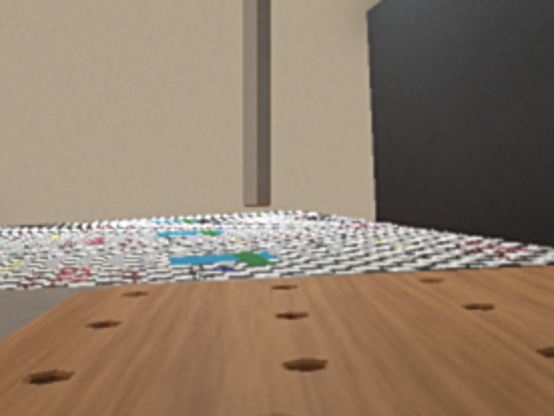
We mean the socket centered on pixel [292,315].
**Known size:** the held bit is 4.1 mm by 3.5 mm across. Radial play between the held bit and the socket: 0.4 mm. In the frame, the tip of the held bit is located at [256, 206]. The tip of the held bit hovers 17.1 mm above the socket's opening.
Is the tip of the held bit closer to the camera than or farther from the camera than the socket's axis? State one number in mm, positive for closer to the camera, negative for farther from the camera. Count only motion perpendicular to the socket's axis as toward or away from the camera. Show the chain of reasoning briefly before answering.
Tip at [256, 206], socket at [292, 315]
Gap along the axis ≈ 17.1 mm
Pushed straight in, it lands at [263, 343]
Its miss has a component of 26.0 px closer to the camera
Scale that way ≈ 1.49 px/mm
Offset = 26.0 / 1.49 = 17.4 mm
Answer: 17.4
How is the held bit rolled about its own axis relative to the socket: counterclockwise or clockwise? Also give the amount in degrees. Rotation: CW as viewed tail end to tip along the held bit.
Hard to tell from this view: somewhere between 14 deg clockwise and 15 deg counterclockwise. I'd look again from closer, or from another side.
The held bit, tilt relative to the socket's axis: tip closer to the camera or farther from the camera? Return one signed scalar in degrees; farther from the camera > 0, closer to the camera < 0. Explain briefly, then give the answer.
If it were straight, the held bit would be seen about 88° from end-on
It's seen about 89° from end-on
Its tail end leans 89 - 88 = 1° farther from the camera, so its tip points closer to the camera
Answer: -1
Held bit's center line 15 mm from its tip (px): [256, 85]
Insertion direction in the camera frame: [0.05, 1.00, 0.01]
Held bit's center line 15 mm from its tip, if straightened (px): [251, 85]
